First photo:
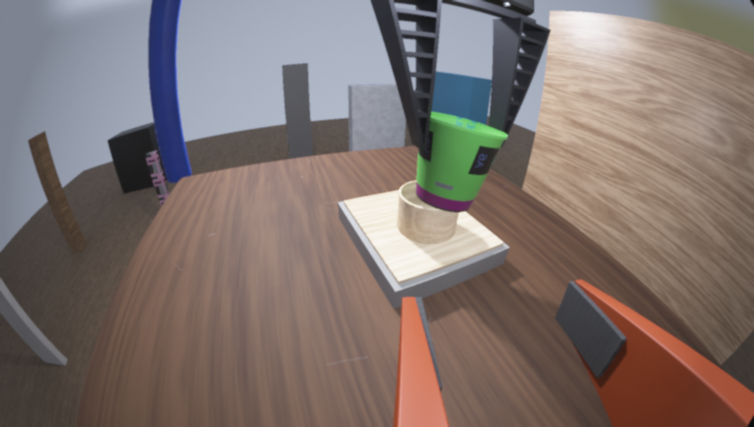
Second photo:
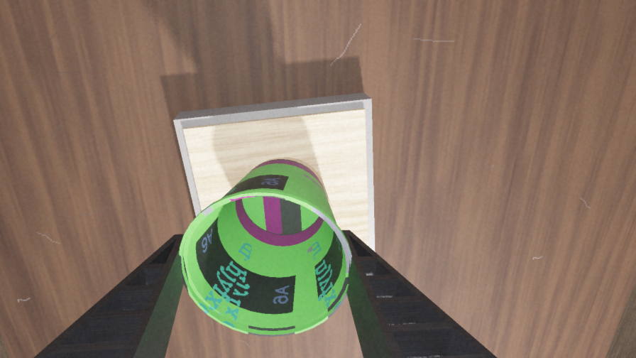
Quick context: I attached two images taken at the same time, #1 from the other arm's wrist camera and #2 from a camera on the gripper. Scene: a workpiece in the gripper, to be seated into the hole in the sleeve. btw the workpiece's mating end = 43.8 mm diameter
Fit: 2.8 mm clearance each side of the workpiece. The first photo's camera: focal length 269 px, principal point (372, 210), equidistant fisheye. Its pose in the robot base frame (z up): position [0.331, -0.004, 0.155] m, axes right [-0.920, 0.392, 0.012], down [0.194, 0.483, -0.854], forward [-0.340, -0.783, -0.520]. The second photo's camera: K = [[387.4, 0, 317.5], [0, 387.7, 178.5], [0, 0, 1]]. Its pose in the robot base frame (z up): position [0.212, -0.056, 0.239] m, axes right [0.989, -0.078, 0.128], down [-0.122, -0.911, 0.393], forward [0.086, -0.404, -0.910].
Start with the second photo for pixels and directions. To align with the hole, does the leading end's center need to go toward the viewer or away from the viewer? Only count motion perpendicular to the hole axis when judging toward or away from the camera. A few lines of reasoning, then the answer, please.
The second photo: leading end at (282, 198), hole at (286, 222)
The first photo: leading end at (443, 198), hole at (430, 193)
Let g be the gap along the axis, d the offset away from the second photo's camera, and s the offset to the right in the second photo
s ≈ -0.5 mm
In the second photo it looks -12.5 mm out along the axis: 0.5 g + 0.87 d = -12.5
In the first photo it looks -2.5 mm out along the axis: 0.89 g + 0.36 d - 0.27 s = -2.5
Solving: g = 3.7 mm, d = -16.5 mm
=> Away
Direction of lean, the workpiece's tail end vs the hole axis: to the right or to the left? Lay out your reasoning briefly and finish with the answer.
Leading end at (282, 198)
50 mm back along its center line: (269, 255)
If it were straight, that would be at (288, 253)
The difference has a component of 18.9 px to the left
At about 2.53 px/mm, that's 18.9 / 2.53 = 7.5 mm
Its tail end leans asin(7.5 / 50) = 9° that way, so its leading end points to the right
=> Left
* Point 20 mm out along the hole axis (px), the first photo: (433, 170)
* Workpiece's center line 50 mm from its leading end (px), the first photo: (460, 135)
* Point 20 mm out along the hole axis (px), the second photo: (288, 242)
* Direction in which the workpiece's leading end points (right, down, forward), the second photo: [0.02, -0.40, 0.91]
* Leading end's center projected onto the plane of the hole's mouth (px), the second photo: (282, 195)
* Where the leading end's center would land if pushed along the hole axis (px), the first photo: (442, 202)
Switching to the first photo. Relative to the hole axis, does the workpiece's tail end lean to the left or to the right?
Right
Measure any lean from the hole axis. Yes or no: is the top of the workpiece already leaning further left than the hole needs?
no
